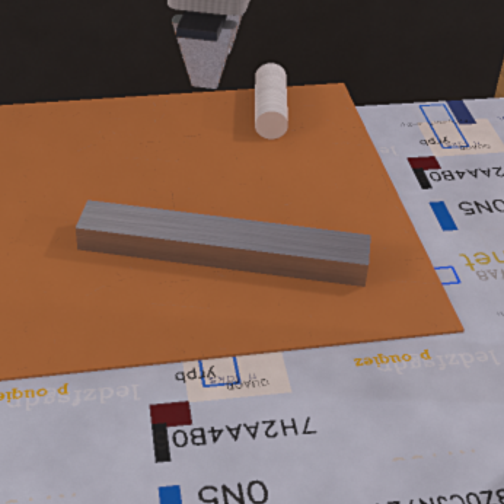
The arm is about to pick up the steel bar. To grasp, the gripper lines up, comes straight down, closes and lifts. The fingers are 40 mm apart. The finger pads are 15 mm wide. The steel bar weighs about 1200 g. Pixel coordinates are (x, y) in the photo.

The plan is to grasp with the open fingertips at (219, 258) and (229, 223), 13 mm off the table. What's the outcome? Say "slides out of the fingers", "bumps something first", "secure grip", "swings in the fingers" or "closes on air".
secure grip
